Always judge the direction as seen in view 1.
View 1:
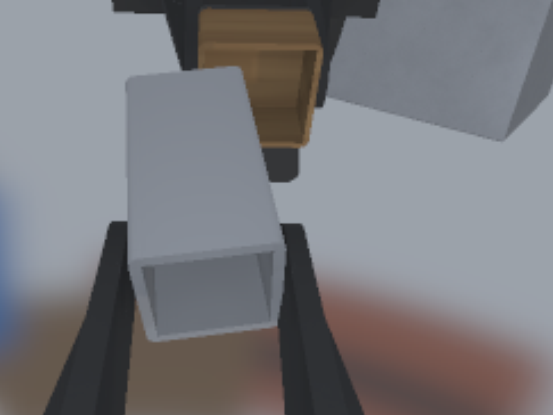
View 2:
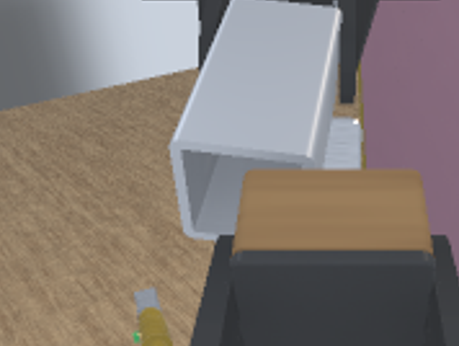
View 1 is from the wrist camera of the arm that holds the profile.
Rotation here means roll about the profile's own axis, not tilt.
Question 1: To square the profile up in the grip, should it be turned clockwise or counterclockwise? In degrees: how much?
4° clockwise

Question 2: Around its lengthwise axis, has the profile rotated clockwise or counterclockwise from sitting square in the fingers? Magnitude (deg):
4° counterclockwise
